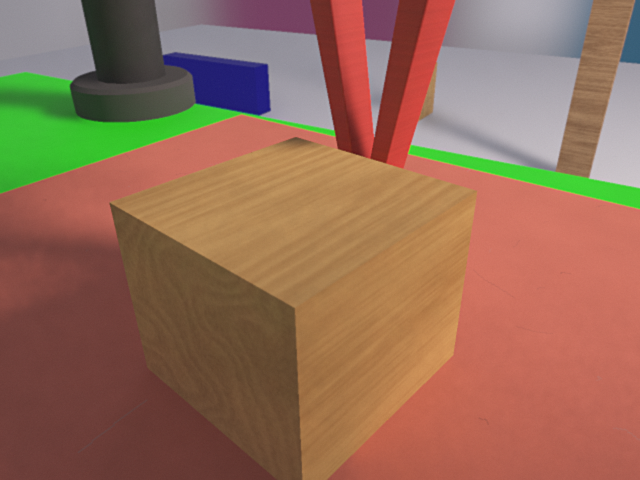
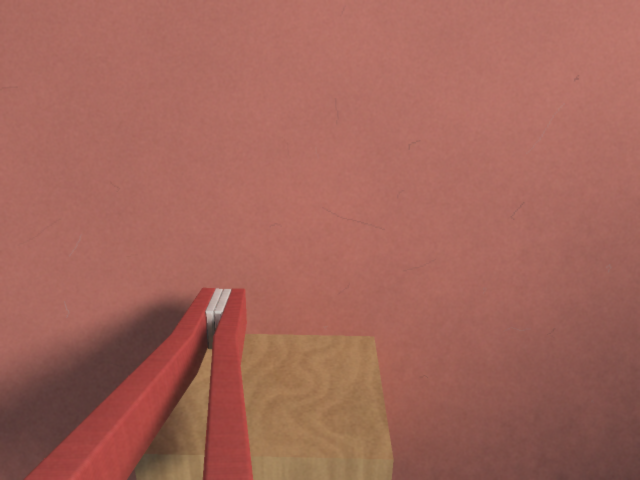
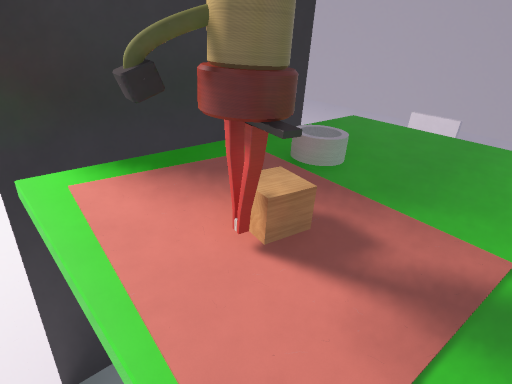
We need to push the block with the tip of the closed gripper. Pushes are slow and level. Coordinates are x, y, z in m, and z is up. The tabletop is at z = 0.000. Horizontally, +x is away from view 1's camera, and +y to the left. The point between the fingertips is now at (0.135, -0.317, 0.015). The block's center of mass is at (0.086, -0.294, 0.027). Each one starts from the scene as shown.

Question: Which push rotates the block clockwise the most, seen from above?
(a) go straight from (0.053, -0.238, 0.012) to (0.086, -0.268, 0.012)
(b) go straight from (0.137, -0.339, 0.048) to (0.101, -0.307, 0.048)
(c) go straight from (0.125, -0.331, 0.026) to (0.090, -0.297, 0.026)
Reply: (a)
